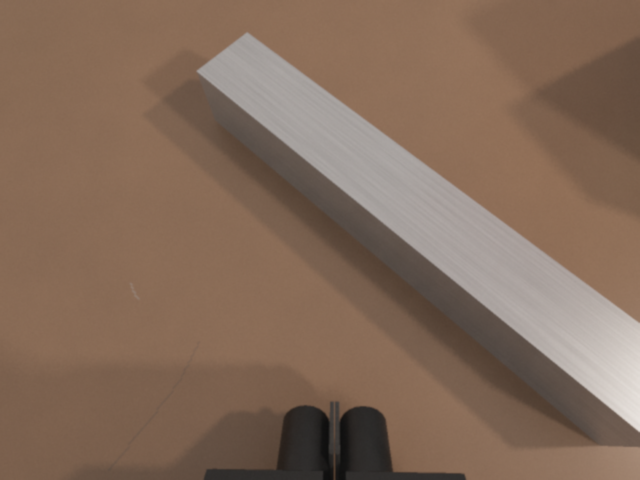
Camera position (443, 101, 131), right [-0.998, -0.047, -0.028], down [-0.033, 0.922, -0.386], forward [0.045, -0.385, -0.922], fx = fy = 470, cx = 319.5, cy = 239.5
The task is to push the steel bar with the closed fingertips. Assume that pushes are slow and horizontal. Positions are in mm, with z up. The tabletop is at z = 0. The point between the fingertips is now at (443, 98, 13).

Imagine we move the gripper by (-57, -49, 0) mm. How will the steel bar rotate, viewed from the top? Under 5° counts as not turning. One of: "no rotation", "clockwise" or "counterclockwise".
counterclockwise

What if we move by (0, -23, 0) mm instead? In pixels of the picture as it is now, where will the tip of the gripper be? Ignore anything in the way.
(337, 327)
